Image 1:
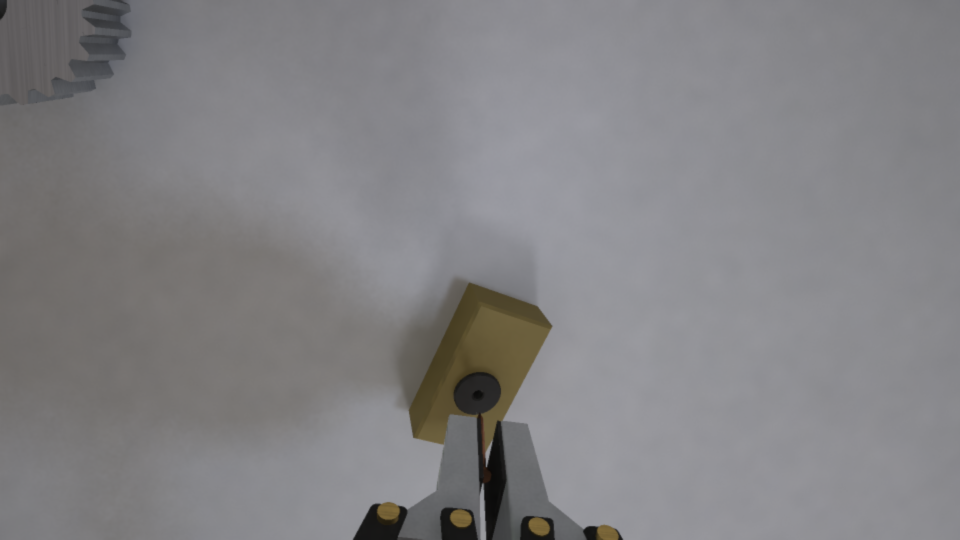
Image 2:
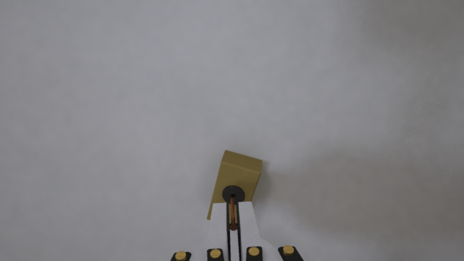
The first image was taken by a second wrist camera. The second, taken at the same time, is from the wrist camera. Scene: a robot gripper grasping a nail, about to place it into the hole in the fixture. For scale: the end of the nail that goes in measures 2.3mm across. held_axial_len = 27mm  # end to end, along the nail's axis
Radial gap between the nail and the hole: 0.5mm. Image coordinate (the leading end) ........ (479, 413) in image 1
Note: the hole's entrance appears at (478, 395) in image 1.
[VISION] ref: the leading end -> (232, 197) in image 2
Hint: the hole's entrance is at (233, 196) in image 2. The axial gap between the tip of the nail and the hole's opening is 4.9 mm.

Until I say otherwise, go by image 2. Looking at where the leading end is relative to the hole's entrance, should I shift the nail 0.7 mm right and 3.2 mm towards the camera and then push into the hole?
Not yet. That move goes the wrong way. Tilt the nail's rear end 10° left and 5° away from the camera, pivoting on its leading end. Shift the nail 0.7 mm right and 3.2 mm away from the camera. Then guide it straight in.
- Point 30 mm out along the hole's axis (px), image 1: (501, 458)
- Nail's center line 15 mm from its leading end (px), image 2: (232, 212)
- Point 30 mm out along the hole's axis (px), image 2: (225, 229)
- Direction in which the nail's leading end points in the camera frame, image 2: [-0.03, -0.38, 0.92]
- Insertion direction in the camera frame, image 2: [0.16, -0.42, 0.90]
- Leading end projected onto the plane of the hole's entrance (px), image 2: (233, 192)
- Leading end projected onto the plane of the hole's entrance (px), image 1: (476, 403)
